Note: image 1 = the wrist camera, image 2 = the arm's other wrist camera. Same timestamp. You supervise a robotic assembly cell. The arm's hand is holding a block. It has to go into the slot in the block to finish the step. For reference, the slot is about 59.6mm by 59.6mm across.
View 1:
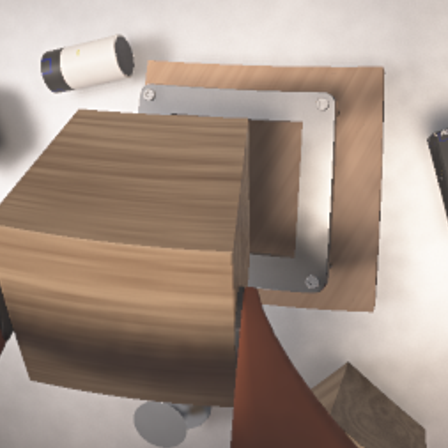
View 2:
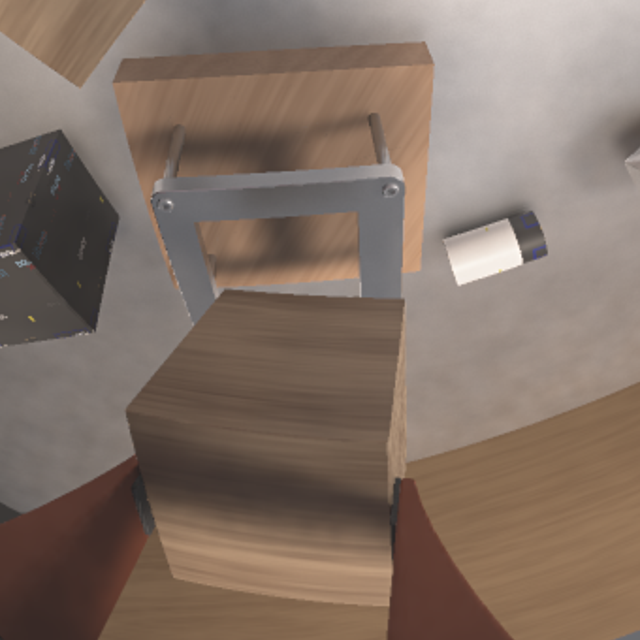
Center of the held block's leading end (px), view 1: (166, 187)
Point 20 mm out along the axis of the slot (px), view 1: (215, 186)
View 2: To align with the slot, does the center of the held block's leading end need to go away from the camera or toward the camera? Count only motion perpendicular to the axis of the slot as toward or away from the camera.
Away
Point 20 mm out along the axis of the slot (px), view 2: (286, 312)
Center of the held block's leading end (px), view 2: (317, 372)
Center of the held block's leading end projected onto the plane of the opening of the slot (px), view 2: (307, 267)
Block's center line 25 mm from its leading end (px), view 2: (303, 413)
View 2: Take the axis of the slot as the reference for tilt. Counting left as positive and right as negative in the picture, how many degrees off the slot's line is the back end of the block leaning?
13.8°
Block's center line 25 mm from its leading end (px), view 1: (152, 225)
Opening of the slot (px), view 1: (229, 185)
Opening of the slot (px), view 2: (283, 271)
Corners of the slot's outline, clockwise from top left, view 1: (171, 113), (302, 121), (294, 258), (159, 241)
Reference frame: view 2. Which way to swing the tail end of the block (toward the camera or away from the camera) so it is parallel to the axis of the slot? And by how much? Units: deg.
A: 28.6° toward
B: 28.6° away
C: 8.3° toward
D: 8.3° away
B
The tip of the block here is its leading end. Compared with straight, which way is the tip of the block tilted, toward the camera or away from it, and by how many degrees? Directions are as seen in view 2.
Away from the camera, 28.6°
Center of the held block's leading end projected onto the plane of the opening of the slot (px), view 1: (208, 185)
